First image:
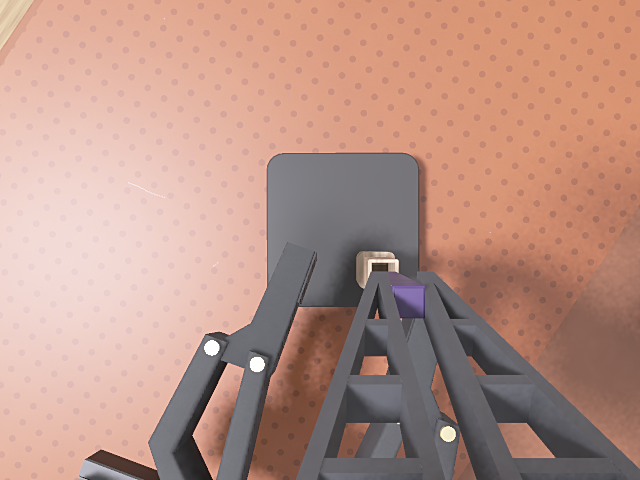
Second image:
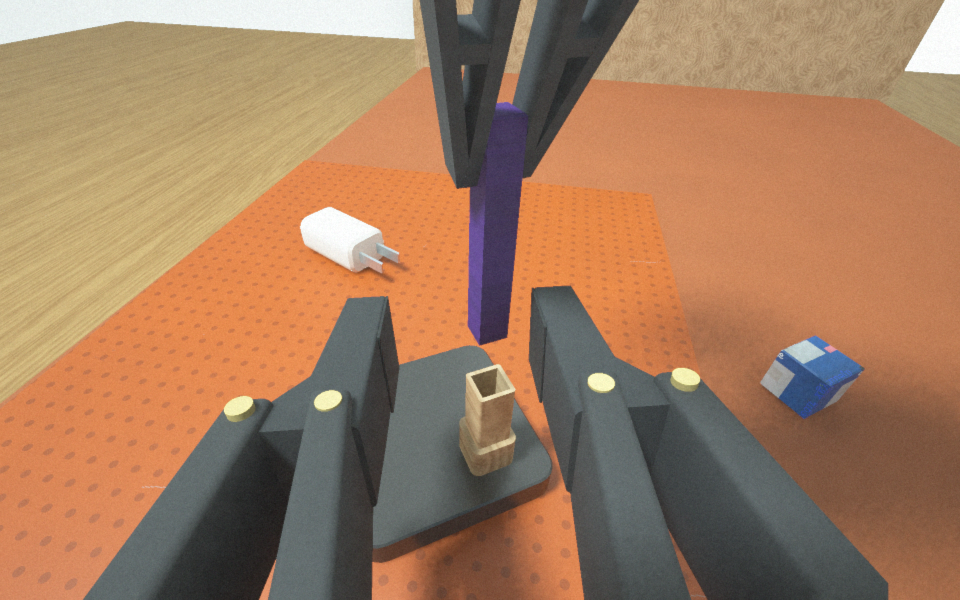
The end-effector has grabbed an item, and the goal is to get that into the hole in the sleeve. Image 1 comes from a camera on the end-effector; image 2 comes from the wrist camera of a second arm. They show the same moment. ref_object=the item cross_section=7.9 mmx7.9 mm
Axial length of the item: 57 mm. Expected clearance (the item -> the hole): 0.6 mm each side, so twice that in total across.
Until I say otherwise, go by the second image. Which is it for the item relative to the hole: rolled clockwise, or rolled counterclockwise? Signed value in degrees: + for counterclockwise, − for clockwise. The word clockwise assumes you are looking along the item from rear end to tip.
0
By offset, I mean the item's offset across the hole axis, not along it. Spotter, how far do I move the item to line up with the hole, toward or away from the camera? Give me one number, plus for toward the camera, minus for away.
-2.3 mm
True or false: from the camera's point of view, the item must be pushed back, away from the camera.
True
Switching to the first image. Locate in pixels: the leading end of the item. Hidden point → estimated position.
[383, 282]
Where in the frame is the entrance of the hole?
[383, 274]
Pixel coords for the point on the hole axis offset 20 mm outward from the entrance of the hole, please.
[389, 278]
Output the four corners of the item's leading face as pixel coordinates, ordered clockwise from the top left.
[373, 272], [393, 272], [393, 292], [373, 292]
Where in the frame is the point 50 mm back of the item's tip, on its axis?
[405, 299]
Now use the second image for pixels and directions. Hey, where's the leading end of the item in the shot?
[487, 333]
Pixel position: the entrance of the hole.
[490, 382]
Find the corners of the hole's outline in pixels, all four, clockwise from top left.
[470, 376], [497, 367], [510, 388], [482, 398]
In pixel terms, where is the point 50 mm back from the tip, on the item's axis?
[497, 144]
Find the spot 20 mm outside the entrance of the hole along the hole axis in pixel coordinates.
[493, 333]
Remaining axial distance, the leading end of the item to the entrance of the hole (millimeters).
22.1 mm
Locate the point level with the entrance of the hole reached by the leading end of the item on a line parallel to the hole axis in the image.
[484, 387]
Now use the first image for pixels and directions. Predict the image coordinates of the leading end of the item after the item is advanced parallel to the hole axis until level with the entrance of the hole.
[376, 277]
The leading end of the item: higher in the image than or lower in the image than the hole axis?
lower
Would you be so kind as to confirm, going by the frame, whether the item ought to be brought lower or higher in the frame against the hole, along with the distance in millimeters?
Higher, 1.3 mm
